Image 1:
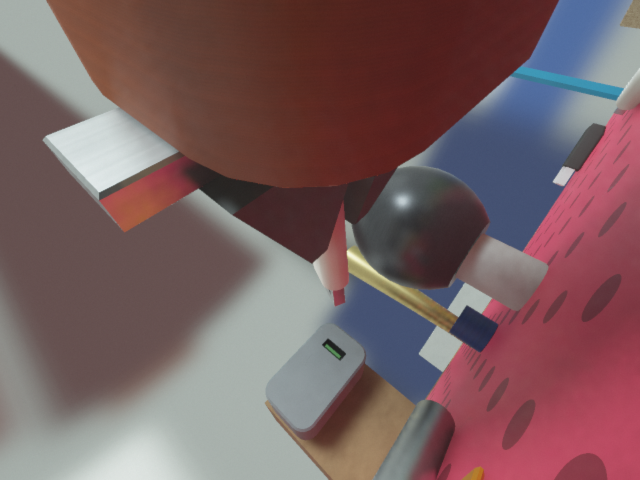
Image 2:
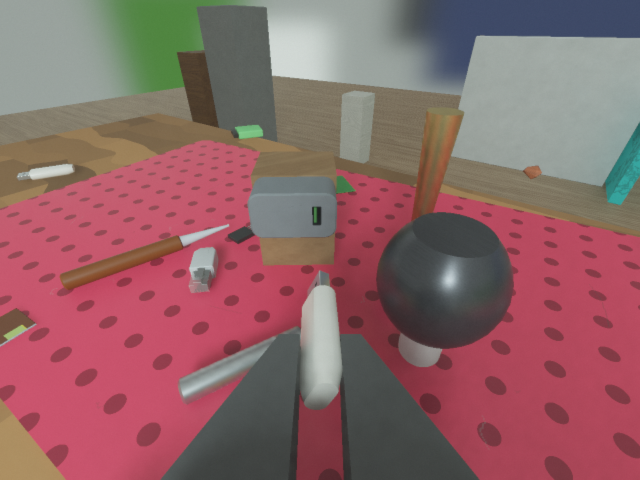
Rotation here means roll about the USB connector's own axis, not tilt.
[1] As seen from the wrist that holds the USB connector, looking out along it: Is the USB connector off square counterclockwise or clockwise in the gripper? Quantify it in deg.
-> Clockwise, 26 degrees
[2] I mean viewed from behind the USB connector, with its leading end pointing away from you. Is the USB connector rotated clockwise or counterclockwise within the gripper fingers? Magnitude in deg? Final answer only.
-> Clockwise, 26 degrees
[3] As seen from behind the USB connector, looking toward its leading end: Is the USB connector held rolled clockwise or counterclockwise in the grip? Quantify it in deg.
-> Clockwise, 26 degrees
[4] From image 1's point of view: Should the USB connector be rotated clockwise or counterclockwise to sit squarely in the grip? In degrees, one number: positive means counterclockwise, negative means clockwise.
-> 26
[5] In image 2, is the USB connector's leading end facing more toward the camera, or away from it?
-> Away
